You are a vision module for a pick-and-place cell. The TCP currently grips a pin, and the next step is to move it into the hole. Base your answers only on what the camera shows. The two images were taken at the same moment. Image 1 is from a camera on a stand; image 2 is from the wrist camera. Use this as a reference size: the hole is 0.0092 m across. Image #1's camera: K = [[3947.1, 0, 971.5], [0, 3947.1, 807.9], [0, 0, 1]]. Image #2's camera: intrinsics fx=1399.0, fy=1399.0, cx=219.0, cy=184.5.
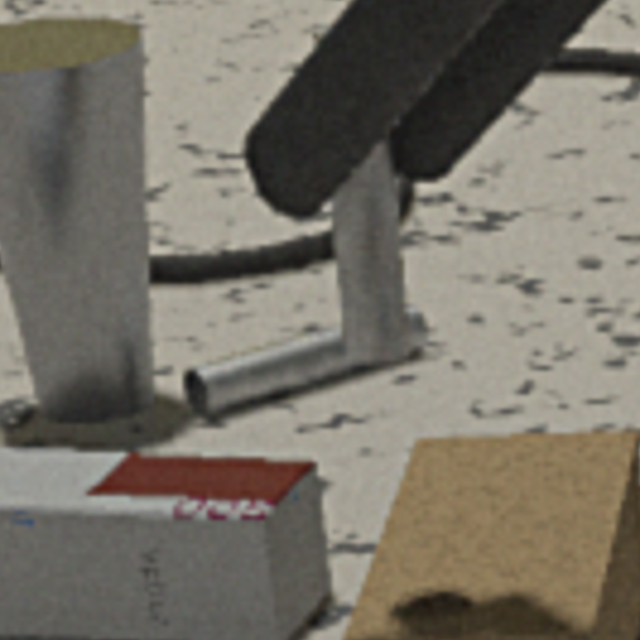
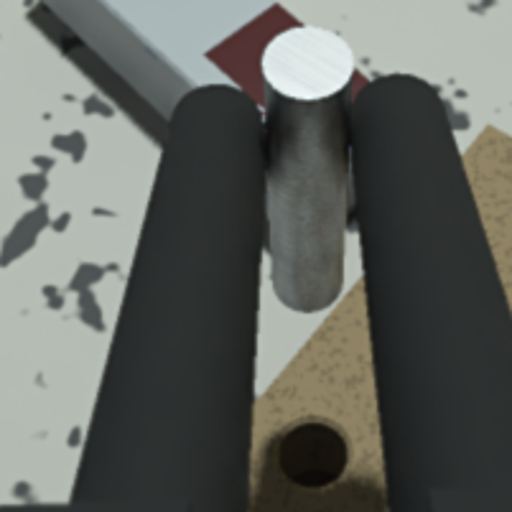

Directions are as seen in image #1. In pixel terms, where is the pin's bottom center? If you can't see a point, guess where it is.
(378,352)
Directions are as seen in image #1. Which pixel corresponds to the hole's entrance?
(436,602)
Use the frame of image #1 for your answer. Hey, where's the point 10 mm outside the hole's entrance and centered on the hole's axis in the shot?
(428,529)
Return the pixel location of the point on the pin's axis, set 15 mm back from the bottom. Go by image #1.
(367,237)
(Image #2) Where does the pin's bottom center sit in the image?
(307,281)
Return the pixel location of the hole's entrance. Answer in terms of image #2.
(313,452)
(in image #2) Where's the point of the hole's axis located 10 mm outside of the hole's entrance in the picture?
(311,422)
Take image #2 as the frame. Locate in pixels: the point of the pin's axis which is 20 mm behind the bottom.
(307,188)
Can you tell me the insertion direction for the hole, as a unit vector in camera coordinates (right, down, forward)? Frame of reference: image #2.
[0.08, 0.54, 0.84]
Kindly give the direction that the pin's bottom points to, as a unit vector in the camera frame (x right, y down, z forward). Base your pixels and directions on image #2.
[0.05, 0.54, 0.84]
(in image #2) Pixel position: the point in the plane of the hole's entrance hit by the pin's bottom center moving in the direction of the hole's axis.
(313,394)
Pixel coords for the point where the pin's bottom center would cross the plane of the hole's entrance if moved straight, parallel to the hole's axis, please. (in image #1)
(405,582)
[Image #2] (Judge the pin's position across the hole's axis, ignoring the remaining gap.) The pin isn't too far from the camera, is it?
Yes, it is.
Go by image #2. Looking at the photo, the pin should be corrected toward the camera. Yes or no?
Yes
